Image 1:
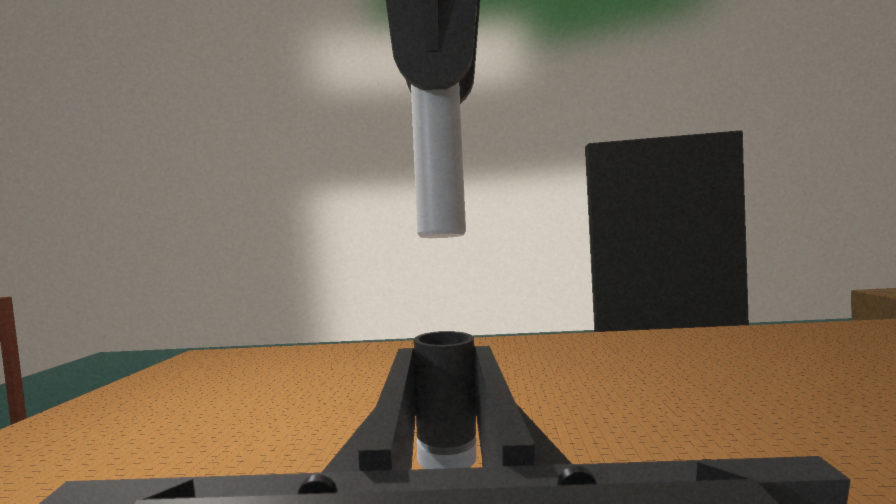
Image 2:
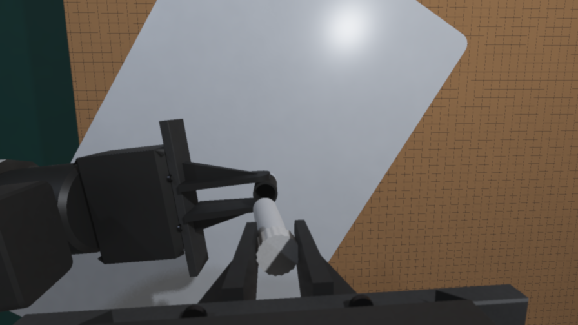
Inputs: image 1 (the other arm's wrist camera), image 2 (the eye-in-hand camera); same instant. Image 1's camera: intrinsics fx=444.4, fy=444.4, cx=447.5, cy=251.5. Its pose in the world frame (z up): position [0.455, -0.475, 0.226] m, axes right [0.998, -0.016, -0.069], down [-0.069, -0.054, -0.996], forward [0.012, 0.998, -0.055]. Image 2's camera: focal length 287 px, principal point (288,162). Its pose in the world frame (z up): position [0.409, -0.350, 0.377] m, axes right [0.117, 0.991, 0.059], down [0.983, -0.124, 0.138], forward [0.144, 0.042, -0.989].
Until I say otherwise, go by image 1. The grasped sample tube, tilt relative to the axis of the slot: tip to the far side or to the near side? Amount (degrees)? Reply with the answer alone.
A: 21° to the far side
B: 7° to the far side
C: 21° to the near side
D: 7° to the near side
D

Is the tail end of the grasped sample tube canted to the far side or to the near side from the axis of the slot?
far side

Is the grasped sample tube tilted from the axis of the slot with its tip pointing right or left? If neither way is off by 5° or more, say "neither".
neither

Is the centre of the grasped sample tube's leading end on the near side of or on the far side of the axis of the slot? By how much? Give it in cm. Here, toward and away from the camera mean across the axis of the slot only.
0.0 cm
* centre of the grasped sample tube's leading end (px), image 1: (441,236)
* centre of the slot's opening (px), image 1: (443,338)
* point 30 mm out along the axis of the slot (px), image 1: (440,223)
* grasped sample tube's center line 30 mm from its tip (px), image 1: (436,122)
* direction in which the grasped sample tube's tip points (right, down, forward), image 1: [0.05, 1.00, -0.06]
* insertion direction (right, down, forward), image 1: [0.03, 1.00, 0.06]
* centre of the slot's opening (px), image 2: (265,194)
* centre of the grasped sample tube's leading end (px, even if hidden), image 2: (264,208)
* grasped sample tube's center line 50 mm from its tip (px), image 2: (276,248)
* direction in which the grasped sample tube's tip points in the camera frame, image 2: [-0.17, -0.15, 0.97]
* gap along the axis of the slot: 2.7 cm
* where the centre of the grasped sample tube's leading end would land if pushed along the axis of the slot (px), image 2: (265,194)
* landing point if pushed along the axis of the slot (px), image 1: (444,337)

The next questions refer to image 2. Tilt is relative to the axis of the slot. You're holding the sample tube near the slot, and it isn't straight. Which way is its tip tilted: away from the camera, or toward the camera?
away

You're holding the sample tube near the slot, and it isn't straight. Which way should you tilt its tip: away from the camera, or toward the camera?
toward
